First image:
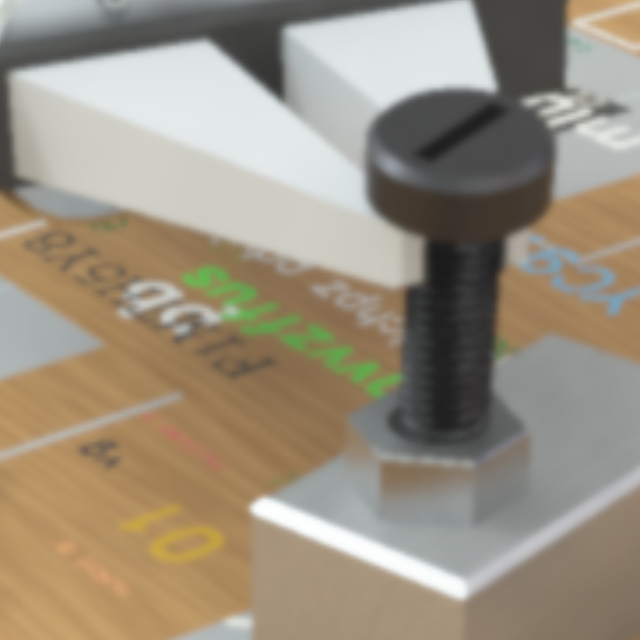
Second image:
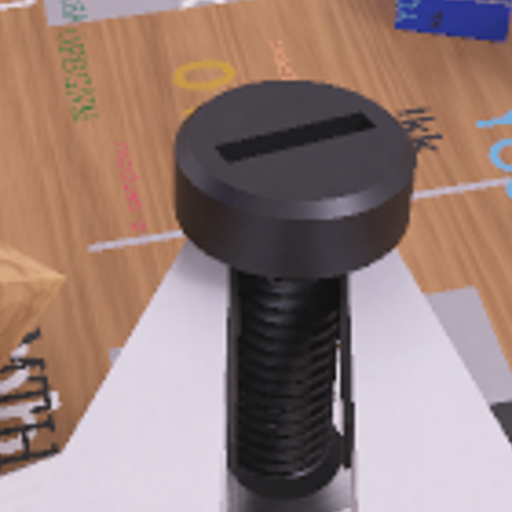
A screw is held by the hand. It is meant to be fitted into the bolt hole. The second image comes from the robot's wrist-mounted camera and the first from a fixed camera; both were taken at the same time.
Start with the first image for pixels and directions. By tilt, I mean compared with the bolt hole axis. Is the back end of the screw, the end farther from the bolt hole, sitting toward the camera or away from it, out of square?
Toward the camera
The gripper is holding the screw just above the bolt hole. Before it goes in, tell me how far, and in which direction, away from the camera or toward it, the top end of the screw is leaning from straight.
9 degrees, toward the camera
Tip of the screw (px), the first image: (444, 413)
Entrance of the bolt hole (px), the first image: (438, 421)
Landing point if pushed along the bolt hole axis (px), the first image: (444, 420)
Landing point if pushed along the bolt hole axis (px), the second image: (277, 449)
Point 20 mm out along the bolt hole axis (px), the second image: (284, 334)
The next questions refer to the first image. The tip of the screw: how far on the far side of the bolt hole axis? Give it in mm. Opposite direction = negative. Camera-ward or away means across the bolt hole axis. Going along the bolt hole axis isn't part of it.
0
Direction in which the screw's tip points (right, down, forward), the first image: [0.00, 0.72, 0.69]
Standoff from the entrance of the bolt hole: 1 mm
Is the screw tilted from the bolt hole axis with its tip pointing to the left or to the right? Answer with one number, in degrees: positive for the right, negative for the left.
-1
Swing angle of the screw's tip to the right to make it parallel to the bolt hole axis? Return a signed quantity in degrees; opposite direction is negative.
+1
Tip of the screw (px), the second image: (277, 444)
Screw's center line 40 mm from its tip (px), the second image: (296, 143)
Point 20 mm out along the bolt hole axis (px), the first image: (443, 276)
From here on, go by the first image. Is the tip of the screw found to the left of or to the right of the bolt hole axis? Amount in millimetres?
Right, 1 mm
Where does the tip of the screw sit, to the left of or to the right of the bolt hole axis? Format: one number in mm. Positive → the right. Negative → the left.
+1
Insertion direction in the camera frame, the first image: [0.01, 0.82, 0.57]
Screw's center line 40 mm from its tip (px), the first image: (461, 137)
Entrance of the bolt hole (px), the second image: (284, 449)
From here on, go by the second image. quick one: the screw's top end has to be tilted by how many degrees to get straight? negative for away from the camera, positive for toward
+9°
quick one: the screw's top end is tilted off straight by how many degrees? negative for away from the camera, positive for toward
-9°
